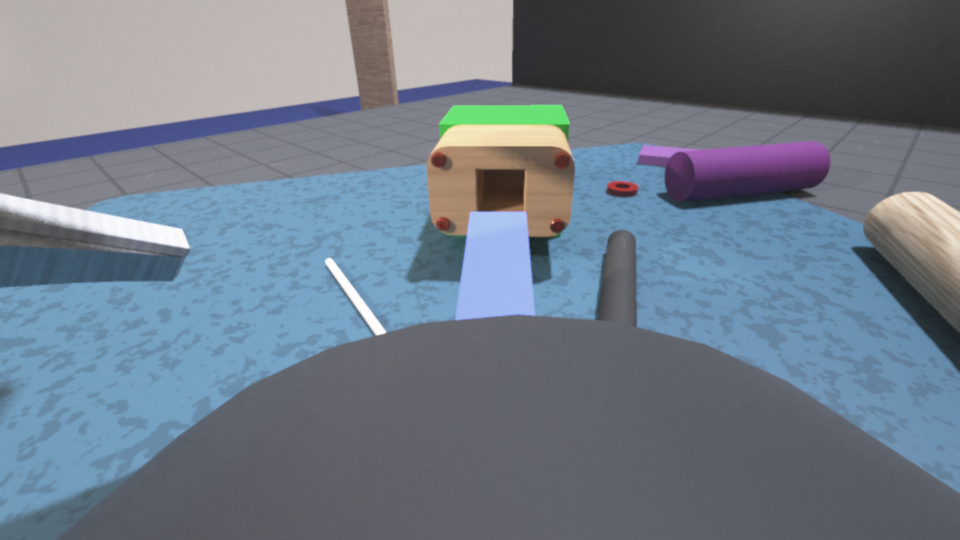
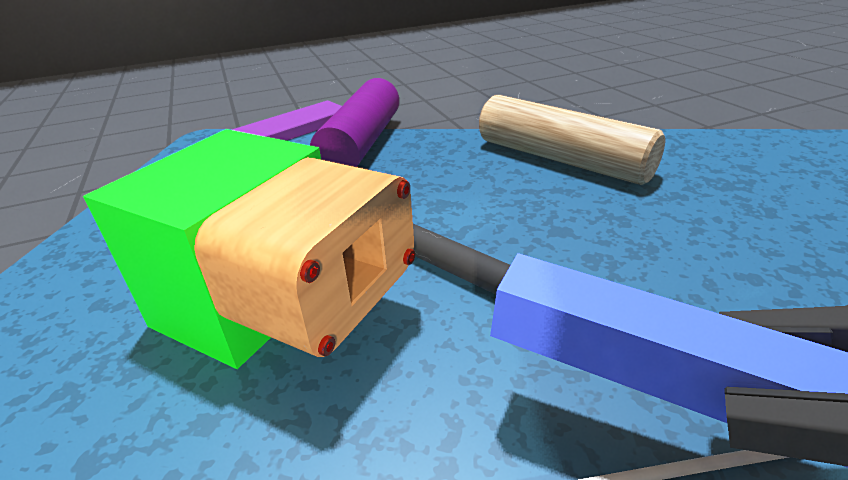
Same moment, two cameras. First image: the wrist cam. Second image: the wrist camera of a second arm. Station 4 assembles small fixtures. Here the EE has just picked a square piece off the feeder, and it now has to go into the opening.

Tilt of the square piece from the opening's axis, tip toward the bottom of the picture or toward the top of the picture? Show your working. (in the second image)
Tip at (504, 294)
50 mm back along its center line: (698, 359)
If it were straight, that would be at (702, 353)
The difference has a component of 6.9 px toward the bottom of the picture
At about 4.16 px/mm, that's 6.9 / 4.16 = 1.7 mm
Its tail end leans asin(1.7 / 50) = 2° that way, so its tip points toward the top of the picture
Final answer: up
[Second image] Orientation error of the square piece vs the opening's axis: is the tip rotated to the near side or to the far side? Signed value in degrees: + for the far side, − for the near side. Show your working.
If it were straight, the square piece would be seen about 76° from end-on
It's seen about 80° from end-on
Its tail end leans 80 - 76 = 4° to the far side, so its tip points to the near side
Final answer: -4
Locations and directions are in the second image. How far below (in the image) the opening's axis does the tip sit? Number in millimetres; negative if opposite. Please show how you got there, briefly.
Tip at (504, 294), opening at (366, 261)
Gap along the axis ≈ 45.9 mm
Pushed straight in, it lands at (367, 253)
Its miss has a component of 8.1 px toward the top of the picture
Scale that way ≈ 3.15 px/mm
Offset = 8.1 / 3.15 = 2.6 mm
Final answer: -2.6
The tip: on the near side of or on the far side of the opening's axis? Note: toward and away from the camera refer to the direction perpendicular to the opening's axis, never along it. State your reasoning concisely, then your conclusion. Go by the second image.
The second image: tip at (504, 294), opening at (366, 261)
The first image: tip at (498, 236), opening at (500, 193)
Let g be the gap along the axis, d the offset away from the second image's camera, and s the offset downward in the second image
s ≈ -2.6 mm
In the second image it looks 39.2 mm out along the axis: 0.86 g + 0.51 d = 39.2
In the first image it looks 0.9 mm across the axis (right is positive): 0.81 d - 0.58 s = 0.9
Solving: g = 46.0 mm, d = -0.8 mm
Final answer: near side
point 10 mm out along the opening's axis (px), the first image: (499, 202)
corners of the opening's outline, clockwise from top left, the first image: (476, 170), (525, 170), (523, 215), (477, 215)
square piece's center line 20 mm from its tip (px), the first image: (497, 271)
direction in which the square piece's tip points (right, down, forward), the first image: [0.05, -0.57, 0.82]
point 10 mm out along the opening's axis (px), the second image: (393, 269)
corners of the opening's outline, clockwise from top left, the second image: (343, 253), (380, 220), (385, 269), (352, 303)
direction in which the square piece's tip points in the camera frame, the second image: [-0.90, -0.28, 0.34]
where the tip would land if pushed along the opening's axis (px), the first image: (503, 188)
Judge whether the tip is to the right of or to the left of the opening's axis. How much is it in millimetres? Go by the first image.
1.0 mm right
